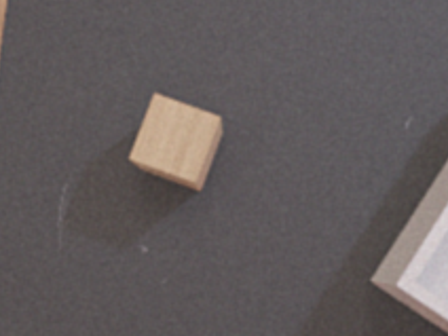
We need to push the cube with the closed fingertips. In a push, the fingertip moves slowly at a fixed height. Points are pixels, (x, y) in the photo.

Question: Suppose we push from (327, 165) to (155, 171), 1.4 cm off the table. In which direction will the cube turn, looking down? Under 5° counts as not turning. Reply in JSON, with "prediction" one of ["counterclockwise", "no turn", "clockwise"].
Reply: {"prediction": "clockwise"}
